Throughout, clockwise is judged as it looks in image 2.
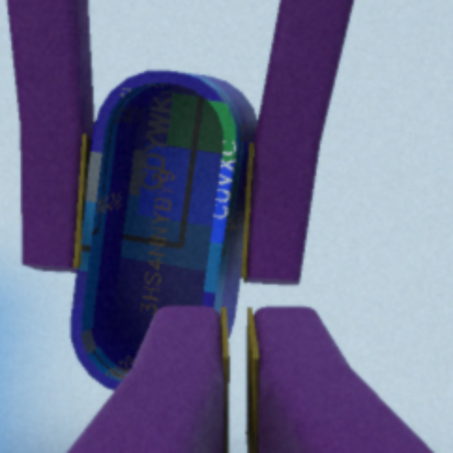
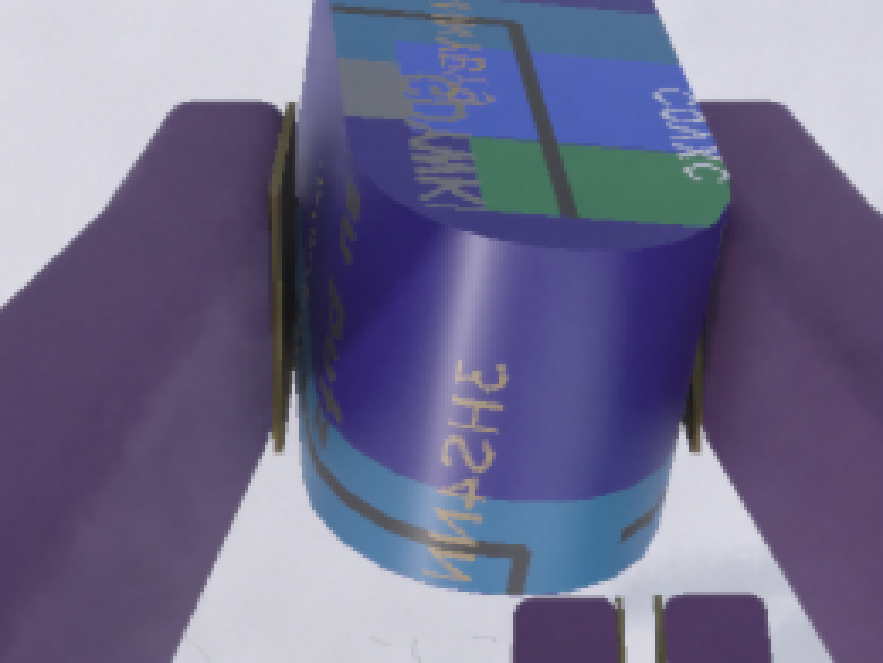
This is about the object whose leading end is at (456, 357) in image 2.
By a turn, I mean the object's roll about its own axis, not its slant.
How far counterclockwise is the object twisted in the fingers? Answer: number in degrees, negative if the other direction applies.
5
